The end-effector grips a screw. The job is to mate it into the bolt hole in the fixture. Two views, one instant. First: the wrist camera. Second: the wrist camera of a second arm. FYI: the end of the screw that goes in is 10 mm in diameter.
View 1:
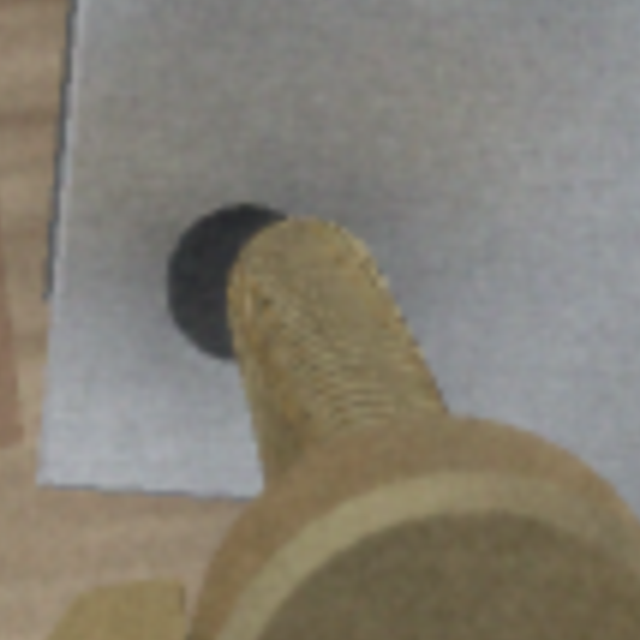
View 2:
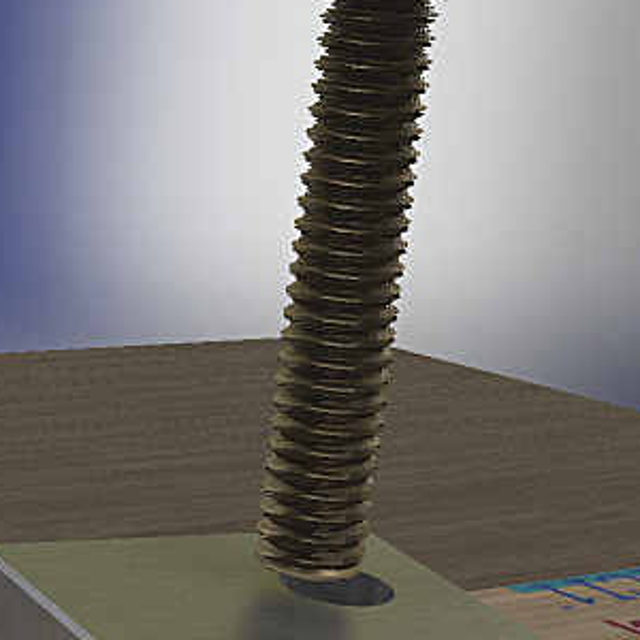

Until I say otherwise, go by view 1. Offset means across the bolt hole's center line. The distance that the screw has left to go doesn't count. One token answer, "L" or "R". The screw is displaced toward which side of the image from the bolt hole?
R
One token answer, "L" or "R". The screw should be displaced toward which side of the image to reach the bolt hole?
L
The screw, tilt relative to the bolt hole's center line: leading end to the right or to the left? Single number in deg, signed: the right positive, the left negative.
-1
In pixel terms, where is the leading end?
[302, 291]
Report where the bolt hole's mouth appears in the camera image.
[244, 283]
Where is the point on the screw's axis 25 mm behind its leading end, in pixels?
[343, 405]
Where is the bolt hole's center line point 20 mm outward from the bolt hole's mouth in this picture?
[258, 366]
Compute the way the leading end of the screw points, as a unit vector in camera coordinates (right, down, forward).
[-0.08, -0.01, 1.00]
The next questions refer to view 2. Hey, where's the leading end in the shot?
[308, 563]
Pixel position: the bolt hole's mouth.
[336, 585]
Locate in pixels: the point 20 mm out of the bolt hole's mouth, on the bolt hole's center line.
[370, 370]
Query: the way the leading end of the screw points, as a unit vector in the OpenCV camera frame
[-0.08, 0.96, 0.26]
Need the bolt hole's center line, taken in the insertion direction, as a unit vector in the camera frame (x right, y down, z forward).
[-0.10, 0.96, 0.26]
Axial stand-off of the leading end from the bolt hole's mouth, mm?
2.4 mm
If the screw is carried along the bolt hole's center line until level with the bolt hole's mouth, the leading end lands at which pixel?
[304, 588]
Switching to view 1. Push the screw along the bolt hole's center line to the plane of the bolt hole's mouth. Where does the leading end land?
[300, 283]
